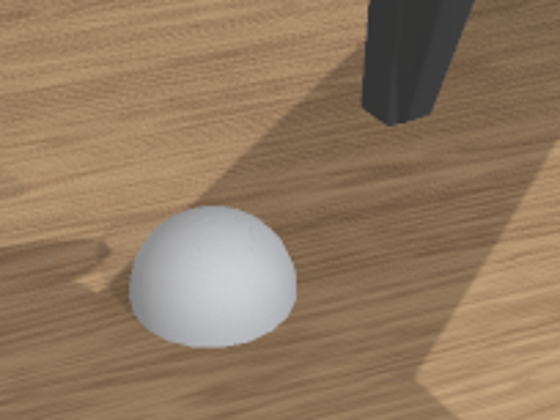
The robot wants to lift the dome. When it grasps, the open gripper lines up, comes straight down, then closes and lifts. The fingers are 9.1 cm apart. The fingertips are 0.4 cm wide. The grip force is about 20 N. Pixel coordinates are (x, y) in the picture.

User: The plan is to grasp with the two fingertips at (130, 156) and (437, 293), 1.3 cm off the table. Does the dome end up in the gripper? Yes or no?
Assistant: No
